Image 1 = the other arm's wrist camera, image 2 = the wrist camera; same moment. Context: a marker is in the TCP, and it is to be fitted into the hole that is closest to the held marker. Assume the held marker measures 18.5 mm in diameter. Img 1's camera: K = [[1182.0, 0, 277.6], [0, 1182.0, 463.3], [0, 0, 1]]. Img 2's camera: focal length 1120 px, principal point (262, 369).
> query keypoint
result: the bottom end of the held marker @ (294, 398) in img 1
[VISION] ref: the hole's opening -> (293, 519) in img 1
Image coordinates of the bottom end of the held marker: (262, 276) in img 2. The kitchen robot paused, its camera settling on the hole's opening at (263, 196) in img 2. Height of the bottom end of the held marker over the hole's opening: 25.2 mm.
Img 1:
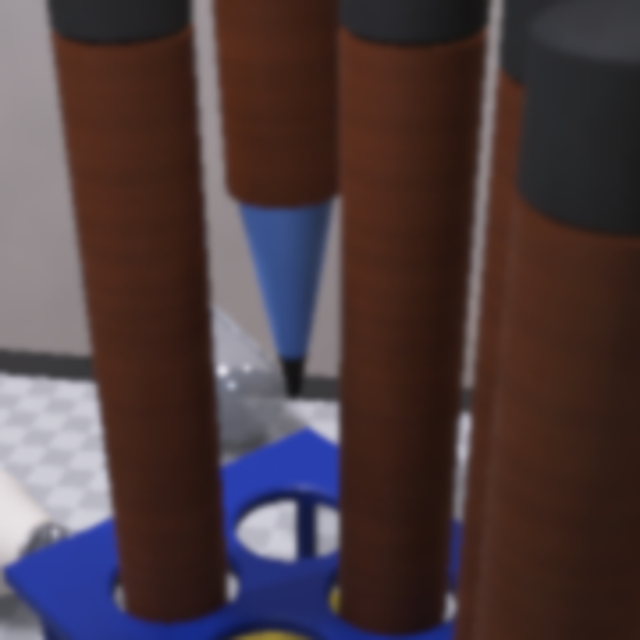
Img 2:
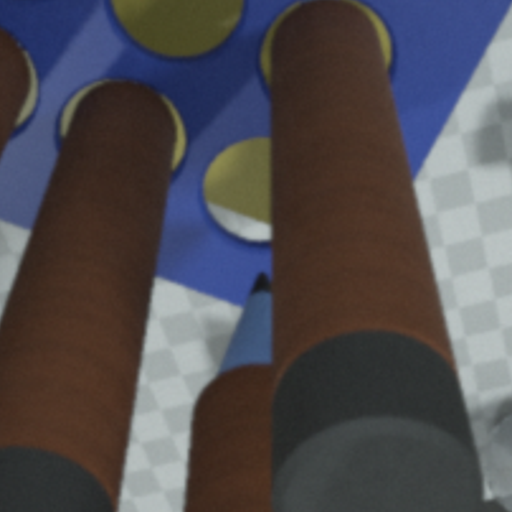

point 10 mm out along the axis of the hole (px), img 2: (263, 224)
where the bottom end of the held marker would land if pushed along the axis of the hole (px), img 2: (263, 202)
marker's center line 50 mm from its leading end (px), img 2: (262, 480)
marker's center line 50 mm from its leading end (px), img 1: (282, 109)
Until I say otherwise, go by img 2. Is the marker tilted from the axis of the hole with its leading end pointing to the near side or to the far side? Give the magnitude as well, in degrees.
far side, 1.9°
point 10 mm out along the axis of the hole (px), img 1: (292, 474)
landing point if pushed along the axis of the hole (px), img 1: (296, 516)
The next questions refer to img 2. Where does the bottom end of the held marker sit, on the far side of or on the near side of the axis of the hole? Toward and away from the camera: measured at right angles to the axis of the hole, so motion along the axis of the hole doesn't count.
far side
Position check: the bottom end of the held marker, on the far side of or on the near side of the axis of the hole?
far side
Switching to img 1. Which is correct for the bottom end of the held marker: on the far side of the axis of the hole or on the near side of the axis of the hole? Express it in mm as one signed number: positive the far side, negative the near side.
1.0
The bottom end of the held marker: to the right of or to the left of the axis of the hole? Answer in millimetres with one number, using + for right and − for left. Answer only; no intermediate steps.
0.6
